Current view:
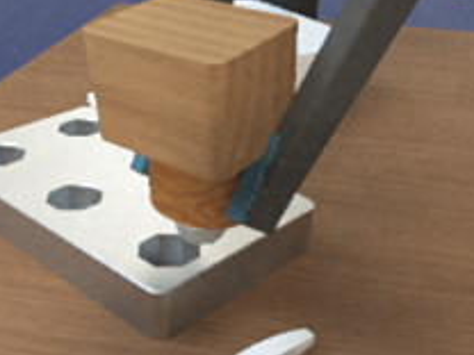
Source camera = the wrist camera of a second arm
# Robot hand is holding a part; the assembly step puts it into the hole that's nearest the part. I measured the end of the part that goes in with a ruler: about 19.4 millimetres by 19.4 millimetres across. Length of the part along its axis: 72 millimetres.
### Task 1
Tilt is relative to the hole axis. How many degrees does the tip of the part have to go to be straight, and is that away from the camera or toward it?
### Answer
4°, toward the camera
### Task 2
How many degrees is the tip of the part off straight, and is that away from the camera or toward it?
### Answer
4°, away from the camera
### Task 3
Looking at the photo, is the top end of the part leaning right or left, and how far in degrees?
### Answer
Left, 4°
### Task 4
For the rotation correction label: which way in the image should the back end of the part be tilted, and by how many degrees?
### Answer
Right, 4°
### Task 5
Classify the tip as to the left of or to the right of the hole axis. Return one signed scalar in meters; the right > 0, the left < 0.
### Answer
0.0122
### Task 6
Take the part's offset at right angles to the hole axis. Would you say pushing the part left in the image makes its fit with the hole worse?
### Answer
No
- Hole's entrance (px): (169, 249)
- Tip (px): (202, 233)
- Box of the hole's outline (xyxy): [138, 233, 199, 266]
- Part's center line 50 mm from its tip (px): (194, 100)
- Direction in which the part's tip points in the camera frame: [0.04, 0.74, 0.67]
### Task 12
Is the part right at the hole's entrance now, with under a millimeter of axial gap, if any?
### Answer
No
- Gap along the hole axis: 0.0085 m
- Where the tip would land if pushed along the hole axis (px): (202, 253)
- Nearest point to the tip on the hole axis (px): (168, 229)
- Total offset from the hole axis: 0.0126 m
